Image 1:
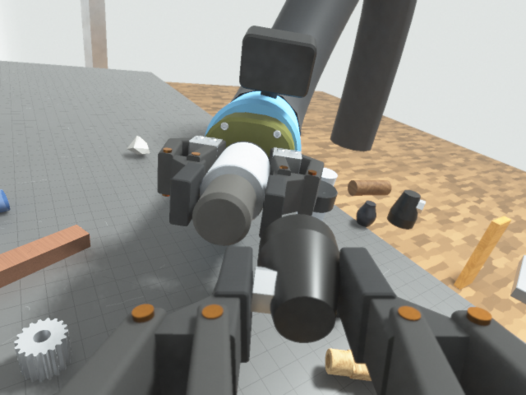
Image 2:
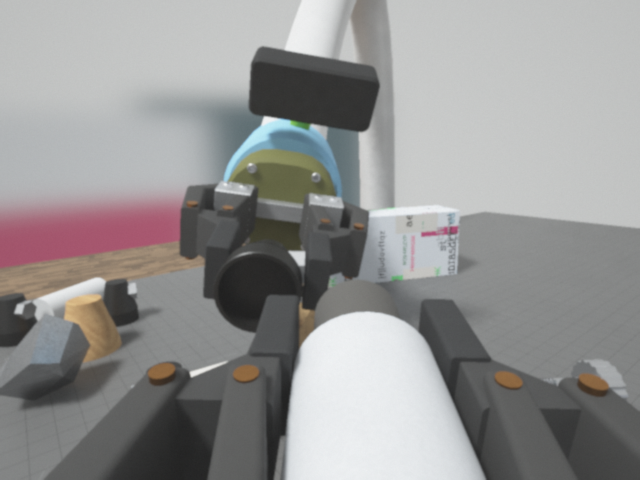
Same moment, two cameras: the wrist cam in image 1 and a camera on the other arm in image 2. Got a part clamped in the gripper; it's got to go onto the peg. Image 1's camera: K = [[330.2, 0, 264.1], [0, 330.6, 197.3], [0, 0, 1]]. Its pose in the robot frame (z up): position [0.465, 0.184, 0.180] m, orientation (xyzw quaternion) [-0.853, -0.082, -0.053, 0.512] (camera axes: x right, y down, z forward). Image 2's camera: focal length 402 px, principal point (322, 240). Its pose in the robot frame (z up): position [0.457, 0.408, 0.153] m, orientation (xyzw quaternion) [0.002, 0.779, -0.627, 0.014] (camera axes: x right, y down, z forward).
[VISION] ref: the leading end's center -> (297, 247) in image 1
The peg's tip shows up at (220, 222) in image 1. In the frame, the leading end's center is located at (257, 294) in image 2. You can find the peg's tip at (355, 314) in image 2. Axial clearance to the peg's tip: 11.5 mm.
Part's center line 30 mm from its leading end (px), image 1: (302, 305)
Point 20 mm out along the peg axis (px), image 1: (209, 247)
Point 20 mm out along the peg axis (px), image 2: (351, 286)
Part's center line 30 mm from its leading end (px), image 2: (267, 263)
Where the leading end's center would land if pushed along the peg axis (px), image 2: (250, 311)
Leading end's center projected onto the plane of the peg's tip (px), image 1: (296, 233)

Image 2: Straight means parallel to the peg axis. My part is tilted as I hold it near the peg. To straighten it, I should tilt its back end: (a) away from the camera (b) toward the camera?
b

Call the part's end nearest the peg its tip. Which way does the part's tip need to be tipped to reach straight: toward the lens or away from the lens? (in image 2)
Away from the lens, by 3°.

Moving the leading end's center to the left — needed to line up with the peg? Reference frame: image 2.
No

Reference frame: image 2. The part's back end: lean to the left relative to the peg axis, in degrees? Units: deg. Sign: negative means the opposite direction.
+2

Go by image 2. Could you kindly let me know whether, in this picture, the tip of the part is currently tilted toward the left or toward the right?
The tip is tilted toward the right.

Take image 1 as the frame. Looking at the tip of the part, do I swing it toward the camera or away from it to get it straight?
Away
